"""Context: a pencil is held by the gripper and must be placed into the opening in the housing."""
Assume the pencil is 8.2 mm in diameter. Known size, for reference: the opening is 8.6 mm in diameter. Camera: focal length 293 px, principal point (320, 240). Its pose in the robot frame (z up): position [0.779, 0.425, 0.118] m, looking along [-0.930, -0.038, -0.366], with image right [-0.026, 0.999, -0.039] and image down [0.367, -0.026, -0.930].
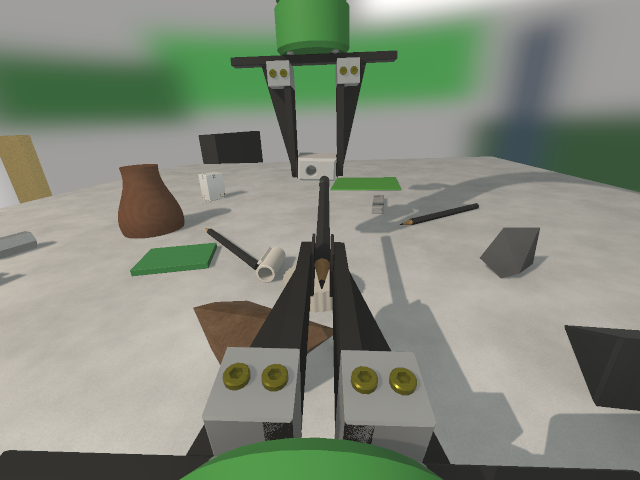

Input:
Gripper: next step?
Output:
Move the pencil 11.6 mm to the left and 3.0 mm nearer to the camera. Then push it straight in.
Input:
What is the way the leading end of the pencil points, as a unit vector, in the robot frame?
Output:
[-0.99, 0.00, 0.13]
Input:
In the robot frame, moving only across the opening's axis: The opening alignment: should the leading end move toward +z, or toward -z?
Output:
+z
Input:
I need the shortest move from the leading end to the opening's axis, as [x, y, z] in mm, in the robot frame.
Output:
[0.6, -11.1, 4.5]
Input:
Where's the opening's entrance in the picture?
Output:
(311, 171)
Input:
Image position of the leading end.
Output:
(324, 180)
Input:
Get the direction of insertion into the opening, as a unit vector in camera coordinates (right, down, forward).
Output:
[0.02, -0.48, 0.87]
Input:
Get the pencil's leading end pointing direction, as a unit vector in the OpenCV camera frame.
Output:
[0.02, -0.48, 0.87]
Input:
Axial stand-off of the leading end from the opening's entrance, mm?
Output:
Unclear at this size: probably 0 to 24 mm. A closer look would help.
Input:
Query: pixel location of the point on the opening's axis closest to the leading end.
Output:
(310, 175)
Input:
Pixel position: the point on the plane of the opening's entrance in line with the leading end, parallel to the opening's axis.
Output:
(324, 175)
